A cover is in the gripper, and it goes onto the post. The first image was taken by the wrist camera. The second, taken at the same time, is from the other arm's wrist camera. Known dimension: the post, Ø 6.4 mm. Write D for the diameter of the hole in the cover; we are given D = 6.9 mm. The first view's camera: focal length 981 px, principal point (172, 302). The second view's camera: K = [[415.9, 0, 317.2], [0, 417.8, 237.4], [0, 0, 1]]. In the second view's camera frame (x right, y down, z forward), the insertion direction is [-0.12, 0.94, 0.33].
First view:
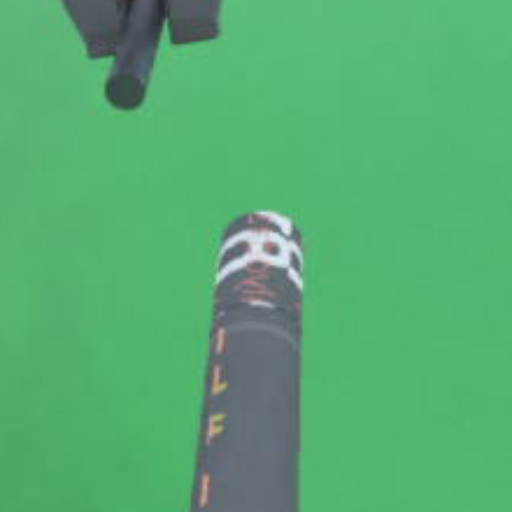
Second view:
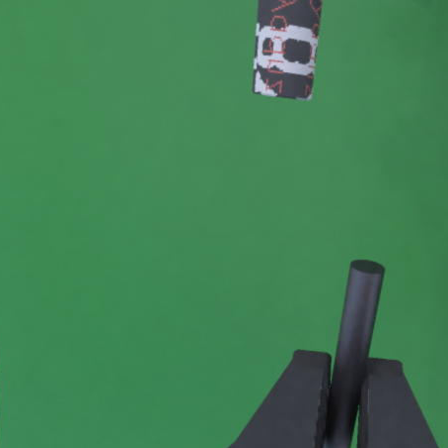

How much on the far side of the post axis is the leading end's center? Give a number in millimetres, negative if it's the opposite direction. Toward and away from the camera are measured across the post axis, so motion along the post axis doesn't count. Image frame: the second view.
+12.4

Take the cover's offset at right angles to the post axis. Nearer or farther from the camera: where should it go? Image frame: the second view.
nearer

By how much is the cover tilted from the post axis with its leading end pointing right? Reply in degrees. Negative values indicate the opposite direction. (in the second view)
0
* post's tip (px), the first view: (124, 92)
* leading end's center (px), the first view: (261, 243)
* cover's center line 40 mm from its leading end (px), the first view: (246, 476)
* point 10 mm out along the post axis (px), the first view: (114, 126)
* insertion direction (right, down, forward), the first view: [0.11, -0.66, 0.75]
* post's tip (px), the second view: (367, 266)
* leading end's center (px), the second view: (281, 96)
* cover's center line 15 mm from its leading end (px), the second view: (289, 7)
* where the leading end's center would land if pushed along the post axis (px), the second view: (269, 230)
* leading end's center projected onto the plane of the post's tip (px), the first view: (268, 138)

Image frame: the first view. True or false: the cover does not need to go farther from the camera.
True
